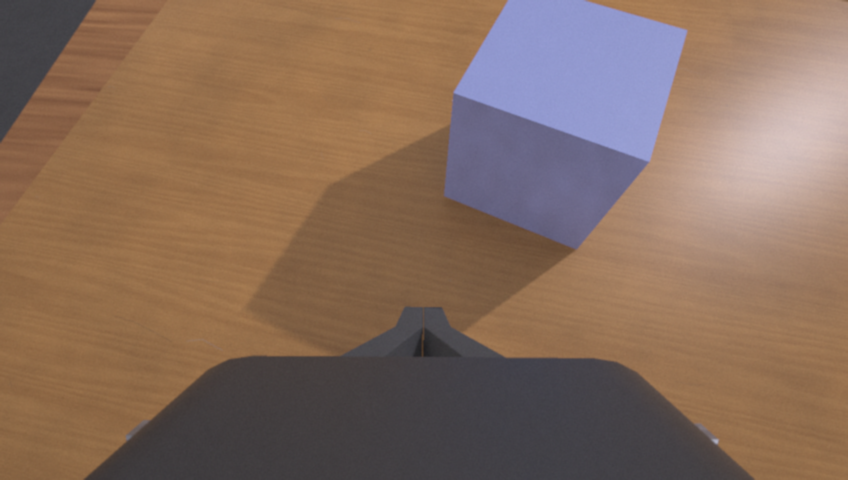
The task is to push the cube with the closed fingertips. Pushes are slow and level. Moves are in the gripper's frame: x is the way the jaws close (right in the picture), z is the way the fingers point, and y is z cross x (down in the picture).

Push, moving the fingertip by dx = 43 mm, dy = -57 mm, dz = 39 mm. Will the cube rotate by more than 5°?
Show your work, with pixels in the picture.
The push goes from [423, 330] to [522, 176].
In the picture, it goes mostly up.
The center of mass is at [549, 123]. Projected to the push's height, it's at [539, 149].
The push's line passes through the center of mass.
Pushing up, through the center of mass, slides it with almost no turn.
Answer: No.
